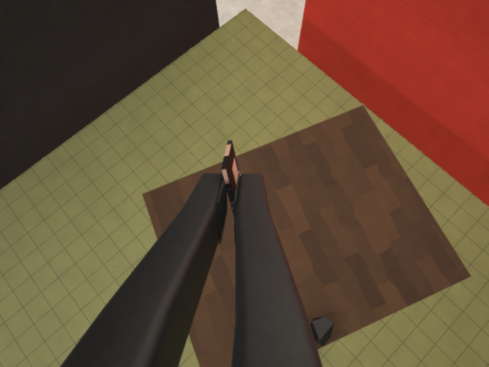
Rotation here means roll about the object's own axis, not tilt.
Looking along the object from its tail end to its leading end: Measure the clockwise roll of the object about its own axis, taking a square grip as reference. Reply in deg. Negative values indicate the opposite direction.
-11
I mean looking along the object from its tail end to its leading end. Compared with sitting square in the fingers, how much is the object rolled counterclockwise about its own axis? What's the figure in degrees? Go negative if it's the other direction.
11
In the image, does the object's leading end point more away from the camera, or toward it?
Away
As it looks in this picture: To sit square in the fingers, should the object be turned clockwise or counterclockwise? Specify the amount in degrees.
11 degrees clockwise
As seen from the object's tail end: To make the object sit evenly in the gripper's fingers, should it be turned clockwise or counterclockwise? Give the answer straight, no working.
Clockwise
